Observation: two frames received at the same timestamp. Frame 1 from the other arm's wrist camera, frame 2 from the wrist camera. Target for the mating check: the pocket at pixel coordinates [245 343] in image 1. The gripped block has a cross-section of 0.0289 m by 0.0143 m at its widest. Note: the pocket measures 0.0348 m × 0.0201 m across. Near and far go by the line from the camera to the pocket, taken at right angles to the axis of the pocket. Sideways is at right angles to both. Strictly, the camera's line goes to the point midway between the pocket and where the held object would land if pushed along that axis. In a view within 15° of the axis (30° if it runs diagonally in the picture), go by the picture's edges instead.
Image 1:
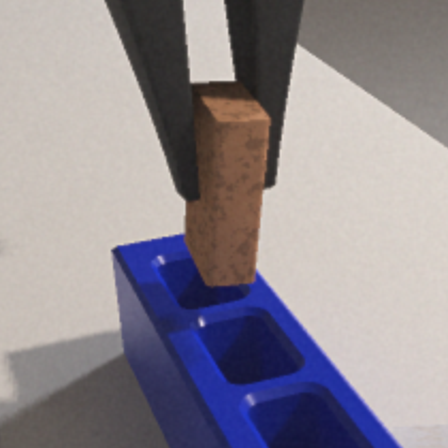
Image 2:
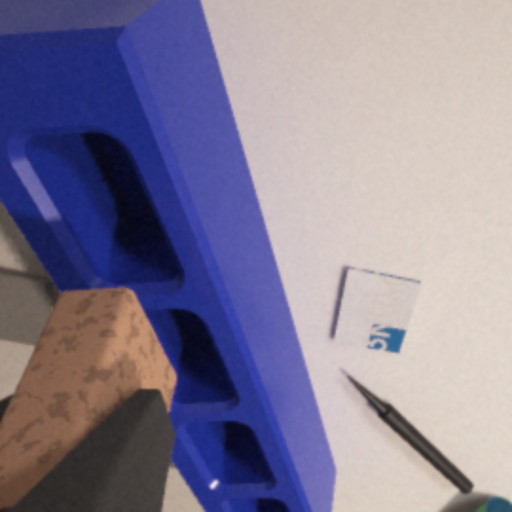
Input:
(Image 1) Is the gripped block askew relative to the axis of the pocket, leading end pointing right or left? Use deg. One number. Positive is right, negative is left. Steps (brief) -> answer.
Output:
Leading end at (218, 260)
30 mm back along its center line: (224, 163)
If it were straight, that would be at (212, 161)
The difference has a component of 12.6 px right
At about 3.68 px/mm, that's 12.6 / 3.68 = 3.4 mm
Its rear end leans asin(3.4 / 30) = 7° that way, so its leading end points left
Final answer: -7

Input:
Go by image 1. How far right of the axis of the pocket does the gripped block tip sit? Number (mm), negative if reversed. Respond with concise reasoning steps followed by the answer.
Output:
Leading end at (218, 260), pocket at (245, 343)
Gap along the axis ≈ 15.0 mm
Pushed straight in, it lands at (221, 305)
Its miss has a component of 22.4 px left
Scale that way ≈ 3.49 px/mm
Offset = 22.4 / 3.49 = 6.4 mm
Final answer: -6.4

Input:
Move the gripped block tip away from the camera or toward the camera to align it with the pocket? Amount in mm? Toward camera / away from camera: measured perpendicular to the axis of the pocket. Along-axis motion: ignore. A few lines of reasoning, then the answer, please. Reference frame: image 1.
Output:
Image 1: leading end at (218, 260), pocket at (245, 343)
Image 2: leading end at (123, 340), pocket at (180, 365)
Let g be the gap along the axis, d the offset away from image 1's camera, and s the offset to the right in image 1
s ≈ -6.4 mm
In image 1 it looks 24.2 mm out along the axis: 0.85 g + 0.53 d + 0.01 s = 24.2
In image 2 it looks -1.1 mm out along the axis: 0.75 g - 0.63 d - 0.19 s = -1.1
Solving: g = 15.1 mm, d = 21.6 mm
Final answer: toward, 21.6 mm

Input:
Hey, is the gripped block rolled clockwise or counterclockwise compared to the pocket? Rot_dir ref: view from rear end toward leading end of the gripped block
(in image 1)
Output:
clockwise
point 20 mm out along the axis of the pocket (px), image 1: (242, 279)
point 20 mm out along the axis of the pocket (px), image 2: (156, 423)
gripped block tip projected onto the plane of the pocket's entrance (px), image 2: (146, 297)
